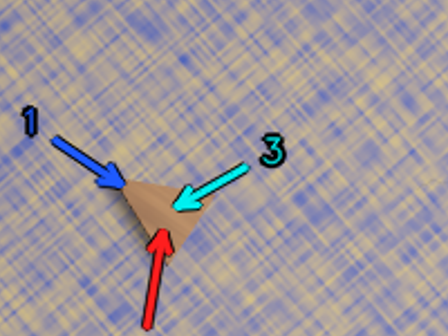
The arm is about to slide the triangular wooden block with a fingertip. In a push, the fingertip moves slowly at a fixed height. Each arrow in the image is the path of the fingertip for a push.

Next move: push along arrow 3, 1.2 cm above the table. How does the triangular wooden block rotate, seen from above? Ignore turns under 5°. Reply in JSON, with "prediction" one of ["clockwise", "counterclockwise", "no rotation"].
{"prediction": "clockwise"}
